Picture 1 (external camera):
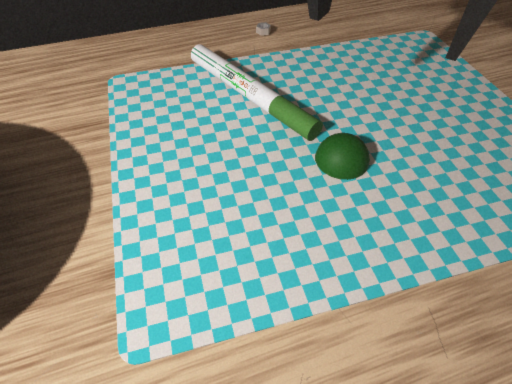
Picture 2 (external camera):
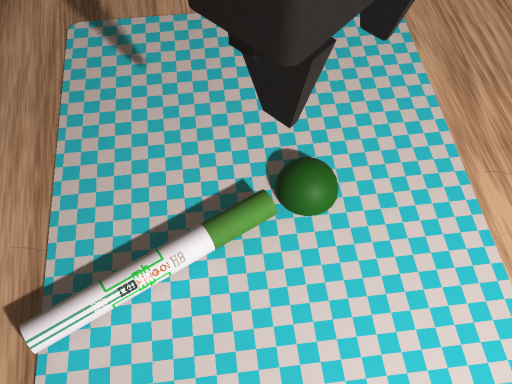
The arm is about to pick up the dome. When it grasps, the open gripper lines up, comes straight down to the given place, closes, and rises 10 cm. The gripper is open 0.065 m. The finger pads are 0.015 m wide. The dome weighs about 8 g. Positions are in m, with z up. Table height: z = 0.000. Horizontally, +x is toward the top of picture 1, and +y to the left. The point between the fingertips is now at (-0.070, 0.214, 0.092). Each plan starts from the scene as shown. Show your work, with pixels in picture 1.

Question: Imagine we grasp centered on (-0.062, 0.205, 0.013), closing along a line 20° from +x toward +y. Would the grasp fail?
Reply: Open fingertips: (338, 110) and (387, 172)
Their height above the table: 0.013 m
Way in: clear.
The fingers overlap it by 0.004 m from their tips.
They meet a corner or a slope.
That's too steep for friction to hold.
Answer: Yes.

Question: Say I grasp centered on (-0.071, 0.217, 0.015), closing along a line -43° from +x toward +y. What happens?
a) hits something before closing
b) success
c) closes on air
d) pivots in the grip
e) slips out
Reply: Open fingertips: (317, 172) and (372, 122)
Their height above the table: 0.015 m
Way in: clear.
The fingers overlap it by 0.003 m from their tips.
They meet a corner or a slope.
That's too steep for friction to hold.
Answer: e
